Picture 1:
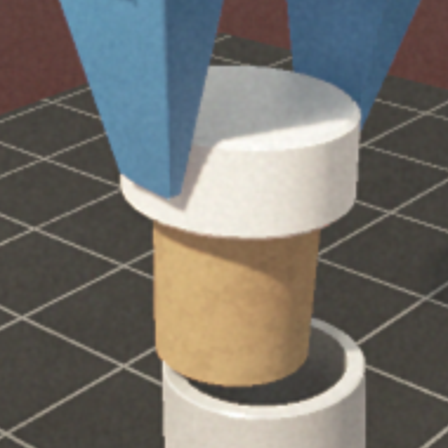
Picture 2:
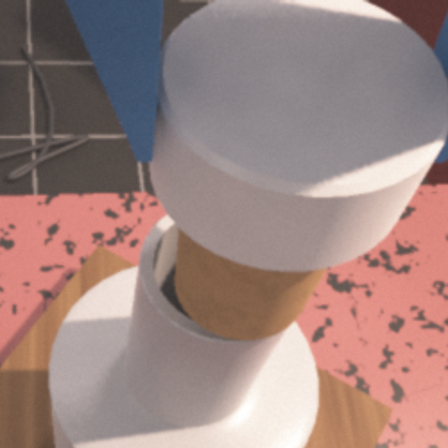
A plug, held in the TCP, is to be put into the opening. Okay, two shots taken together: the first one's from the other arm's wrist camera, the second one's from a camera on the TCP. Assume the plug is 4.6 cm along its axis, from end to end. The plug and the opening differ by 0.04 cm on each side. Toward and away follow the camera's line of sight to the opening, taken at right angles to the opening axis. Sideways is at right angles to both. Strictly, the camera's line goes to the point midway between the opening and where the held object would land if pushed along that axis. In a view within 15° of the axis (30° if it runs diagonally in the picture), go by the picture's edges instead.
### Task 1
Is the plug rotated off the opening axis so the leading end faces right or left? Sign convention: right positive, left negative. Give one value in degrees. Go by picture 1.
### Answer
-3.5

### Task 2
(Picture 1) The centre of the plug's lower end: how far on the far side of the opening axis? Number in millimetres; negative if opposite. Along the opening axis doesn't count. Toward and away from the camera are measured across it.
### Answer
1.7

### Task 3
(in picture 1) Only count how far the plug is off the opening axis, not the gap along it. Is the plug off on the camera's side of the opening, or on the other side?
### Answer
the other side

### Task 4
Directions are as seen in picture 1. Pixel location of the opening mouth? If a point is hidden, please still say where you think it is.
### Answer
(263,359)

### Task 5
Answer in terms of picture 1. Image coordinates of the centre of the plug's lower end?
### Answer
(231,345)

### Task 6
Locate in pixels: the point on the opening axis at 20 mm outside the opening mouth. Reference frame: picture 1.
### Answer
(261,255)

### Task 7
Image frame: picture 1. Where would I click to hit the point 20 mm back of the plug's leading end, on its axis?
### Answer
(236,241)

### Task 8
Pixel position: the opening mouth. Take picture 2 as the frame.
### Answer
(224,267)

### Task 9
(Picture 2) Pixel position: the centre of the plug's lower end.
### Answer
(241,283)

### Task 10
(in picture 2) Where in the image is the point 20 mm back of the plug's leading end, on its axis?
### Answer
(262,213)

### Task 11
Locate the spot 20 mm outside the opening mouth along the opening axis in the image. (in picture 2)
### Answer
(248,200)

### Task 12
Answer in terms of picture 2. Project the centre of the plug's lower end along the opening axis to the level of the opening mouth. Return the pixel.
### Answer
(238,288)

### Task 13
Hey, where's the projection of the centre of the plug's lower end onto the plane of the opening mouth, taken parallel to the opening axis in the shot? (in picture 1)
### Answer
(231,355)

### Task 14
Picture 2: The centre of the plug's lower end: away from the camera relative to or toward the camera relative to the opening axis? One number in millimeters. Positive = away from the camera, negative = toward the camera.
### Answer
-3.8

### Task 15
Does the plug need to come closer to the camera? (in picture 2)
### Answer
No.
